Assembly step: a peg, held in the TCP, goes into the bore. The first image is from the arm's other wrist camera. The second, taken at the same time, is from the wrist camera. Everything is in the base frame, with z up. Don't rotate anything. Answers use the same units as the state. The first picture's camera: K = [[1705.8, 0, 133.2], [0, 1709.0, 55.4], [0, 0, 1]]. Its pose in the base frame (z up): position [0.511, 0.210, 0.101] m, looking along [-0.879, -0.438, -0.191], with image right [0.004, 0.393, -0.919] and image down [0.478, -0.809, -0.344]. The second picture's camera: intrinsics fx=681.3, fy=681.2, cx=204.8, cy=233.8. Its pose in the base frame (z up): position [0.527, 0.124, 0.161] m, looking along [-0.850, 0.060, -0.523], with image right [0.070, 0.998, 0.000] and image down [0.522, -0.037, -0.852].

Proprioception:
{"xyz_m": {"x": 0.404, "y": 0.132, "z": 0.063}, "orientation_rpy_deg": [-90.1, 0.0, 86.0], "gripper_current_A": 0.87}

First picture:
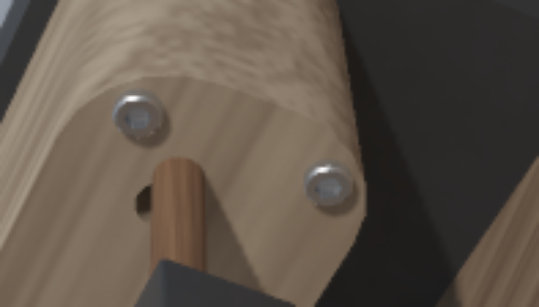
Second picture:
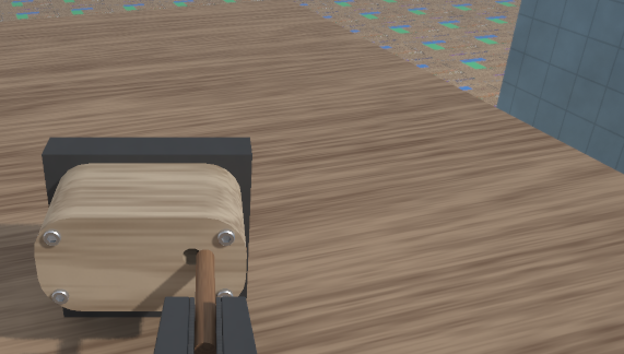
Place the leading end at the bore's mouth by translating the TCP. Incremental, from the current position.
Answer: {"x": 0.000, "y": -0.003, "z": 0.000}
